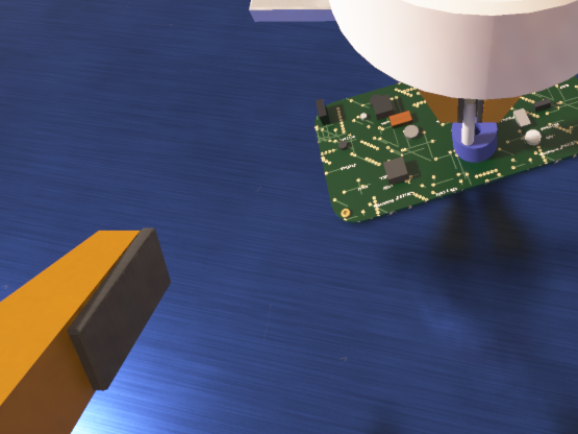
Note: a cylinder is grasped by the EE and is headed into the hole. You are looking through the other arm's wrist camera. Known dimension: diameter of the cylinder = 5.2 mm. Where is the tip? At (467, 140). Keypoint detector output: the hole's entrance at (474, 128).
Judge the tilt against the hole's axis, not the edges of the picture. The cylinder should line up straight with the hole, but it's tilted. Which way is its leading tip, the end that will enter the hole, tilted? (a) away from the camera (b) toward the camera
a

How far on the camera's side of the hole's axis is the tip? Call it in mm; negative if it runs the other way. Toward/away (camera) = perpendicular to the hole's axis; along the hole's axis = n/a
6

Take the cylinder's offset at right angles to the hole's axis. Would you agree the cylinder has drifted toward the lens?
Yes

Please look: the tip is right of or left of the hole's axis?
left

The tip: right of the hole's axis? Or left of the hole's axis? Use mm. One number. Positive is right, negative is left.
-3
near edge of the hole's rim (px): (474, 135)
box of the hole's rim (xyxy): [466, 122, 481, 135]
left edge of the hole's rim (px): (466, 129)

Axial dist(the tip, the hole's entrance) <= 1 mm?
yes
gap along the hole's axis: 0 mm
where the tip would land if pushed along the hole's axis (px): (467, 141)
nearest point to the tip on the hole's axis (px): (474, 128)
